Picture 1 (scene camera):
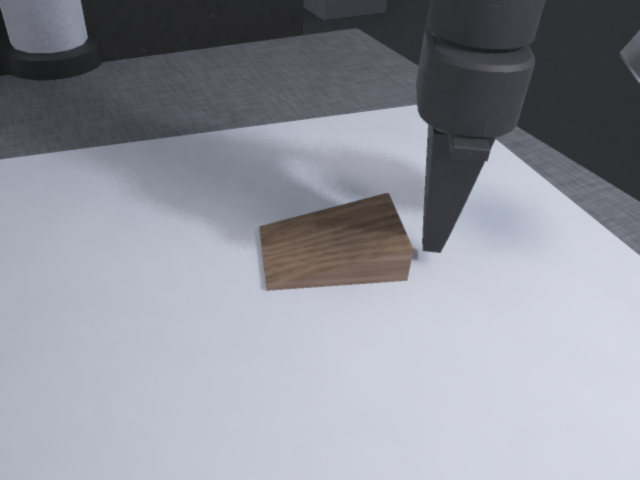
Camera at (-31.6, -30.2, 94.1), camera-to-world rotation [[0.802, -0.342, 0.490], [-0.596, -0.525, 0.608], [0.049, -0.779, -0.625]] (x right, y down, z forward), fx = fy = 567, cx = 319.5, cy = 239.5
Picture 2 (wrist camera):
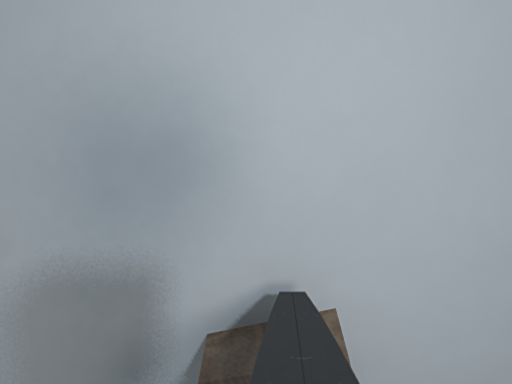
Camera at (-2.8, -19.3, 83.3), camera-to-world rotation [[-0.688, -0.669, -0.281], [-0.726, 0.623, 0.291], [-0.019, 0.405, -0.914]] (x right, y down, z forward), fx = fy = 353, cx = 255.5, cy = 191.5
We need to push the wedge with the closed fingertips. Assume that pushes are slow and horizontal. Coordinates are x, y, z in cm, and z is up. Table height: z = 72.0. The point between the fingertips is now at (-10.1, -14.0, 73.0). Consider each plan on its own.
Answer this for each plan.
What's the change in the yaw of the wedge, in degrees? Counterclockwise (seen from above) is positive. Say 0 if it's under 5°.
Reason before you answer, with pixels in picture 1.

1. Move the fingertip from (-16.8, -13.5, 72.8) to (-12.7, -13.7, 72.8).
Center of mass: (348, 242)
Path: (336, 290) to (393, 264)
Looking along the push, its line passes 3.0 cm right of the center of mass.
Pushing on the right turns it counterclockwise.
Answer: 18

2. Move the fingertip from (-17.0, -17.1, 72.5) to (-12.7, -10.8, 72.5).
Center of mass: (348, 242)
Path: (375, 337) to (362, 242)
Looking along the push, its line passes 0.9 cm right of the center of mass.
Pushing on the right turns it counterclockwise.
Answer: 15
